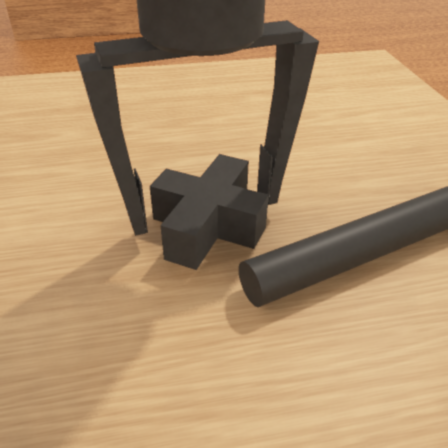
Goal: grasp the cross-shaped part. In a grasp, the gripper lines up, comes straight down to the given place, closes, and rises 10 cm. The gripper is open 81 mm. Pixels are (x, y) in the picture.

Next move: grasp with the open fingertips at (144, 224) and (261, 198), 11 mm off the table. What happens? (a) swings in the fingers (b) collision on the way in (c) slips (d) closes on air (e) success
e
